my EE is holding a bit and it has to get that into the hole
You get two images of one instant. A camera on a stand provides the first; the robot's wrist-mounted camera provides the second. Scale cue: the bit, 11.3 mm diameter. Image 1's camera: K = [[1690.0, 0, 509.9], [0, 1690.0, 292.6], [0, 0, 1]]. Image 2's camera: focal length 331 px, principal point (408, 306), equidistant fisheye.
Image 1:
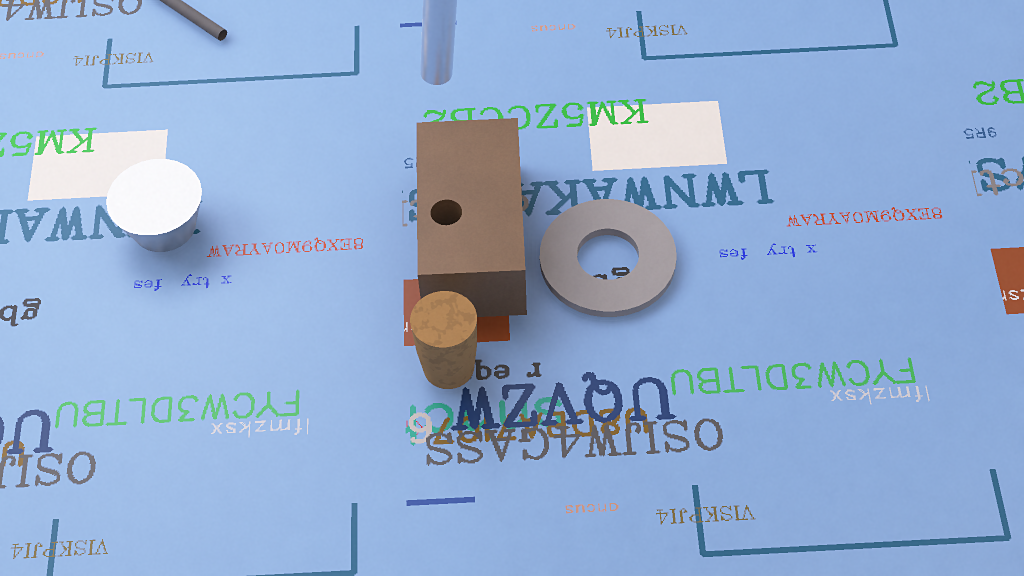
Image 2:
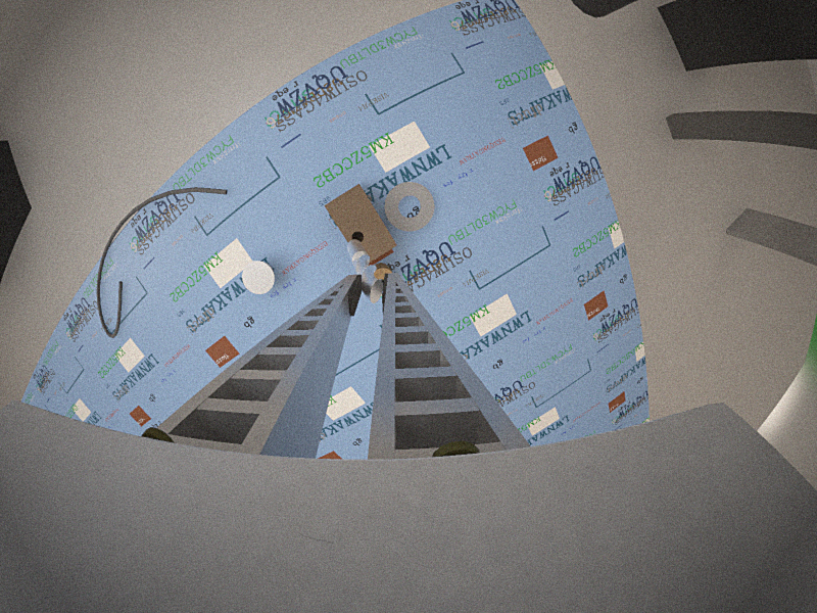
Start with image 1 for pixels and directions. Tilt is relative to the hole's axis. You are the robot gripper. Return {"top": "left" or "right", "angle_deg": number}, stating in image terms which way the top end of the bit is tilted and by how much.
{"top": "right", "angle_deg": 5}
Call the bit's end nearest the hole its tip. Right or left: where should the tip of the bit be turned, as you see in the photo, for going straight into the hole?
right
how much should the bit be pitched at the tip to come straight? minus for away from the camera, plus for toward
+2°
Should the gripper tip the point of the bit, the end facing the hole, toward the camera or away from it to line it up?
Toward the camera
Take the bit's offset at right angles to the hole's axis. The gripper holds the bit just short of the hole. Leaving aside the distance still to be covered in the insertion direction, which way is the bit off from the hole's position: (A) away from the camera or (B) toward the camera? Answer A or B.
A
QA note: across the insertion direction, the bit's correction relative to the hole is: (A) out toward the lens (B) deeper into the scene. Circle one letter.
A
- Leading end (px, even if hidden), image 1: (436, 74)
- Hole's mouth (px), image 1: (446, 212)
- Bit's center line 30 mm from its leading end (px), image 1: (439, 18)
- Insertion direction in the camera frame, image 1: [0.03, 0.55, 0.83]
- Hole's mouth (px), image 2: (357, 237)
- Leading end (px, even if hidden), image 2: (354, 246)
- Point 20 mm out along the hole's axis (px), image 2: (357, 240)
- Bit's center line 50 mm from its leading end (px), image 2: (360, 259)
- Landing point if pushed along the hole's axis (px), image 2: (355, 232)
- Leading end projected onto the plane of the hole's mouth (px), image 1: (448, 201)
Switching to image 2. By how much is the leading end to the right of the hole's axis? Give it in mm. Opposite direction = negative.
-2
